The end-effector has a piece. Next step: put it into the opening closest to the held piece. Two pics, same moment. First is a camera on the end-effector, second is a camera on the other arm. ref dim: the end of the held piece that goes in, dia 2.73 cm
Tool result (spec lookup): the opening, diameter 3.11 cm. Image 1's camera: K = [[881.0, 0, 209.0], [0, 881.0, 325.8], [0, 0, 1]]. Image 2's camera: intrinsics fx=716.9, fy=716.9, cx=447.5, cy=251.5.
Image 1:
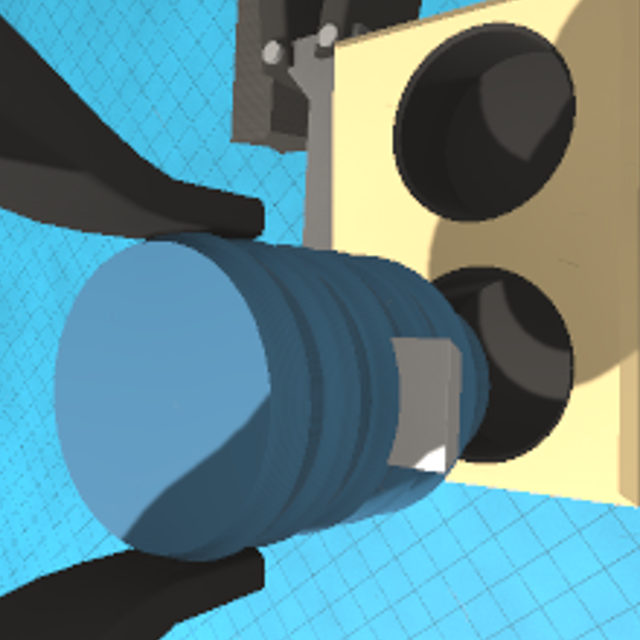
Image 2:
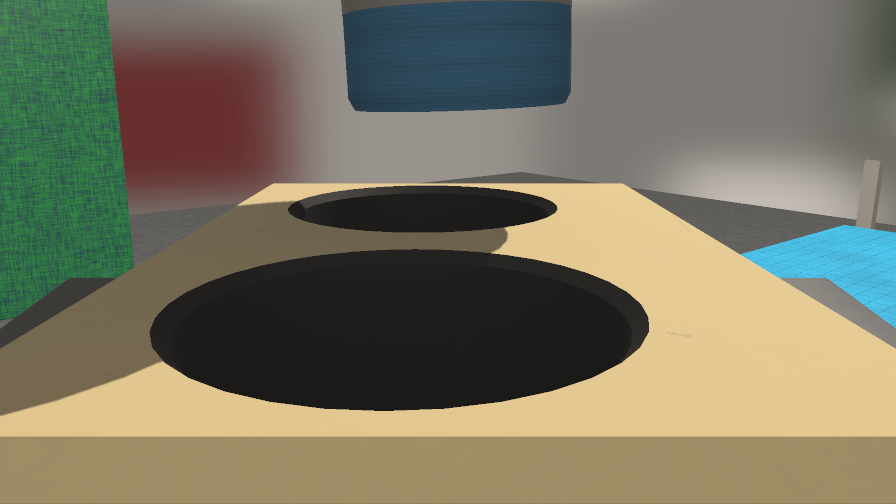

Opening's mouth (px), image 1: x=475, y=364
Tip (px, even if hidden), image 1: x=413, y=380
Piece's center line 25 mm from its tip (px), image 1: x=322, y=386
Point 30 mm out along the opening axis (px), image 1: x=372, y=368
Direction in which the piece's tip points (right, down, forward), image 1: [0.68, 0.01, 0.73]
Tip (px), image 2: x=459, y=105
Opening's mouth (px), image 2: x=423, y=204
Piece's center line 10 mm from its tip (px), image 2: x=457, y=21
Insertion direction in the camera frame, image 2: [0.00, 0.97, 0.24]
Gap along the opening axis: 12.0 mm
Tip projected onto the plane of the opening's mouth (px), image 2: x=459, y=201
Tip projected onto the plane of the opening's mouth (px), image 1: x=451, y=378
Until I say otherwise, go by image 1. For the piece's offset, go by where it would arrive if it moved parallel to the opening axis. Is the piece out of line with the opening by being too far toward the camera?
No
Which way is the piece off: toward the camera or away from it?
Away from the camera, 4.7 mm.
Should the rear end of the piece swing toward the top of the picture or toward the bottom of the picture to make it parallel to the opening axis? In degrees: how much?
0°
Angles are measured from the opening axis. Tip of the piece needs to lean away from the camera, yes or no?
No
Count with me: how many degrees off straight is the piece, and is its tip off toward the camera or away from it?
2 degrees, away from the camera.
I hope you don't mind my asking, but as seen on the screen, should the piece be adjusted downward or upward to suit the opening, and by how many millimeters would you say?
Upward, 2.1 mm
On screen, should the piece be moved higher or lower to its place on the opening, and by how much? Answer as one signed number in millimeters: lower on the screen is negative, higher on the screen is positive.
+2.1 mm
